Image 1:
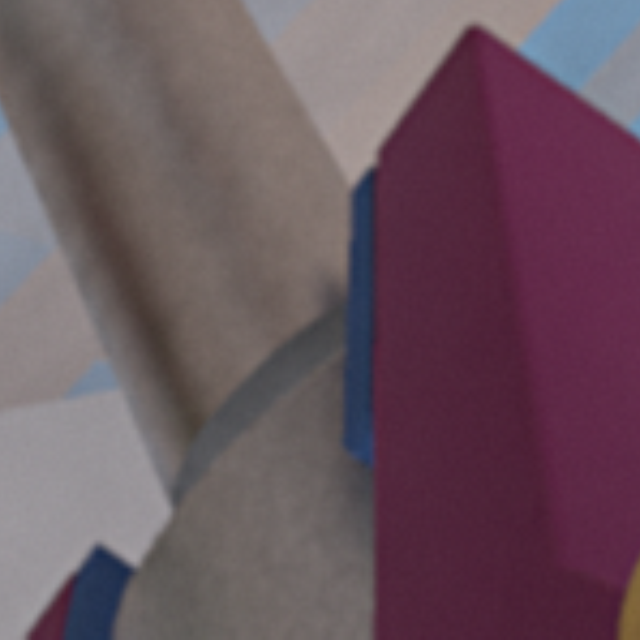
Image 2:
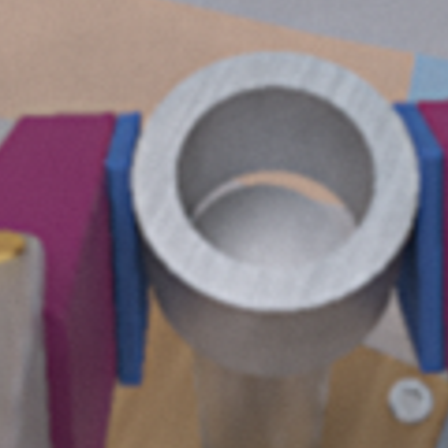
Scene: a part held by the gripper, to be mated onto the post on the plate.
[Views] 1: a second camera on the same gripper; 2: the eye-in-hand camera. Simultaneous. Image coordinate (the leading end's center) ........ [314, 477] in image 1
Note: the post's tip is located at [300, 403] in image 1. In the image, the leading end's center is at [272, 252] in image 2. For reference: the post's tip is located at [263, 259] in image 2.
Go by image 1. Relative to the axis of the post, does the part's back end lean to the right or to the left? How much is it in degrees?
0.0°
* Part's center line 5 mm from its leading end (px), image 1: [362, 574]
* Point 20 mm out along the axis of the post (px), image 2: [265, 172]
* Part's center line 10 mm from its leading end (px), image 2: [274, 210]
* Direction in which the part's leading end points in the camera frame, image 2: [0.00, 0.54, 0.84]
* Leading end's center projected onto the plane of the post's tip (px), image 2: [272, 265]
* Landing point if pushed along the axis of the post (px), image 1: [284, 416]
